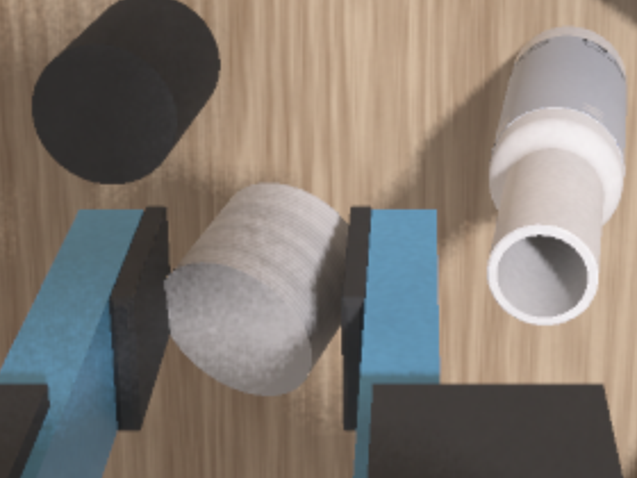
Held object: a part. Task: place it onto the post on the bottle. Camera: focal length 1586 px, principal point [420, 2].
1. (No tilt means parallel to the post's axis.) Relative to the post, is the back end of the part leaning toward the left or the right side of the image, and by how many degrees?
Toward the left side, 11.3 degrees
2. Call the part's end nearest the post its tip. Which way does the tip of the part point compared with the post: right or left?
Right
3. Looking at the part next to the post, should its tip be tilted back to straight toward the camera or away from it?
Its tip should be tilted back away from the camera.
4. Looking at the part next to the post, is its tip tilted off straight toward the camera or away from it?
Its tip is tilted off toward the camera.
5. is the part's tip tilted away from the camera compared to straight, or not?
no
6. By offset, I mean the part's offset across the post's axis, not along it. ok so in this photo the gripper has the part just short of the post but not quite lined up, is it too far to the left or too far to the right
too far to the left
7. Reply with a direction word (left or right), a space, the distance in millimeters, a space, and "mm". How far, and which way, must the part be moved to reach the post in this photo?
right 23 mm
